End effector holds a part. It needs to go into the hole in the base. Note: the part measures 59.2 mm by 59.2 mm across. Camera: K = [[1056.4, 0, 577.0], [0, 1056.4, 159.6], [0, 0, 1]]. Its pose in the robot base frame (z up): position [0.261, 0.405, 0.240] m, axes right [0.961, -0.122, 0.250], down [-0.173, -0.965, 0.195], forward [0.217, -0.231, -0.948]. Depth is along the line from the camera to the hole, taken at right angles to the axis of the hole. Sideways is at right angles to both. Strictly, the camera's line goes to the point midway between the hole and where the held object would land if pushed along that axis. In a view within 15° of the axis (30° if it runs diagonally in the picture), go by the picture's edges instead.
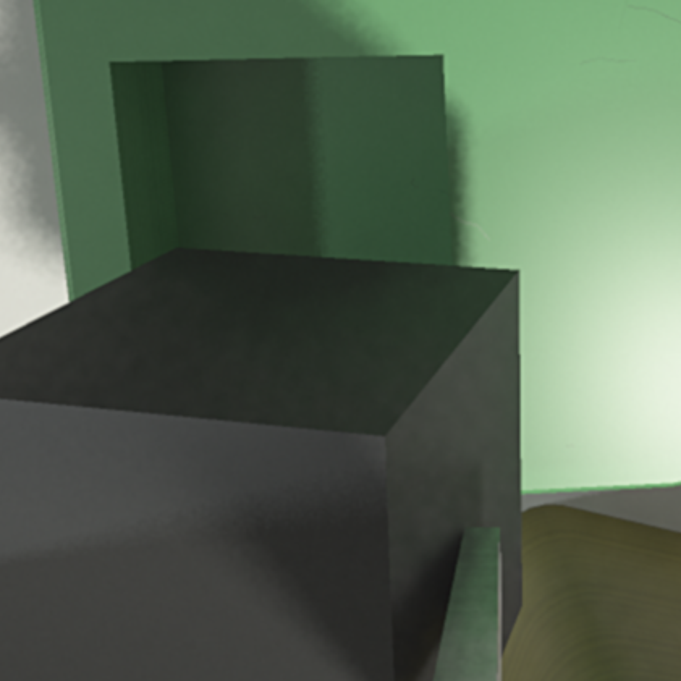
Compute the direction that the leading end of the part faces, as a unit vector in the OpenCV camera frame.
[0.19, -0.20, 0.96]
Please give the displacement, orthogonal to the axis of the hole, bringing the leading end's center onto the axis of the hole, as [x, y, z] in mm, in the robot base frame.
[-9.9, 30.5, -2.4]
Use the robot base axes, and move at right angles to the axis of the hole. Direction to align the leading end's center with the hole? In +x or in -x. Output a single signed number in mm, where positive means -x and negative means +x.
+9.9
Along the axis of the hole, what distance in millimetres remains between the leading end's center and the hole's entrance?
28.9 mm
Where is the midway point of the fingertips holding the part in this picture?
x=235, y=554
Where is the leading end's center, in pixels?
x=350, y=427
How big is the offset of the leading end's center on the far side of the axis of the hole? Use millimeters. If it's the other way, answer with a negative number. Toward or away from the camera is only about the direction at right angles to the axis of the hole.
+19.8
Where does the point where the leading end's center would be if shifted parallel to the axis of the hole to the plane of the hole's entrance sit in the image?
x=370, y=360
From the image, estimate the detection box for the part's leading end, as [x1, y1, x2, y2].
[176, 247, 522, 605]
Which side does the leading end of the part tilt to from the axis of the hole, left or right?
right
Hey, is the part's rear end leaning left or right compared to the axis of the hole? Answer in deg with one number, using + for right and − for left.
-14
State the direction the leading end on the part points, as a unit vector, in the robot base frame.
[0.43, -0.05, -0.90]
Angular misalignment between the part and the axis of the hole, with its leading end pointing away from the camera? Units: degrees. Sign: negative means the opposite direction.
-7
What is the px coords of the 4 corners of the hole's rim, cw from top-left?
x=108, y=61, x=443, y=54, x=455, y=360, x=141, y=373
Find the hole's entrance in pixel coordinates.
x=289, y=217
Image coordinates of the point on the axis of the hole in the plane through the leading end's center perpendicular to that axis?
x=255, y=263
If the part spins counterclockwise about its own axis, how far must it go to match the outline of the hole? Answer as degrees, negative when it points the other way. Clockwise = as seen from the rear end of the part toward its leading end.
+1
